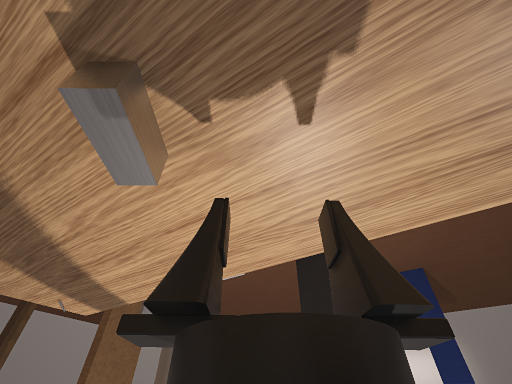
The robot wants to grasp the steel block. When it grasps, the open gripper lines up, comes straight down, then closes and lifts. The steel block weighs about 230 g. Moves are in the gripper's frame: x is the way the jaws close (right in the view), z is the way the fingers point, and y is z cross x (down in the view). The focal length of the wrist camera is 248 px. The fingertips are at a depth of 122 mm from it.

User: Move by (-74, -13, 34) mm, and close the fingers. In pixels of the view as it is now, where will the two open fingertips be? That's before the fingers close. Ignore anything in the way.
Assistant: (95, 139) and (180, 141)

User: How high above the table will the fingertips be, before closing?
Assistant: 8 mm

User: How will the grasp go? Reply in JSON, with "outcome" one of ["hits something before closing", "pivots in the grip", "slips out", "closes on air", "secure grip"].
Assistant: {"outcome": "secure grip"}

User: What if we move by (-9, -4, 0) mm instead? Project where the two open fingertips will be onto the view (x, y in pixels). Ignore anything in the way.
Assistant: (210, 201) and (304, 203)

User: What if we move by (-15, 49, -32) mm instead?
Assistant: (203, 307) and (284, 308)

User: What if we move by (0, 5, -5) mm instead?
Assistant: (229, 223) and (321, 225)

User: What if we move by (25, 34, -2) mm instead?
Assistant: (274, 247) and (350, 248)
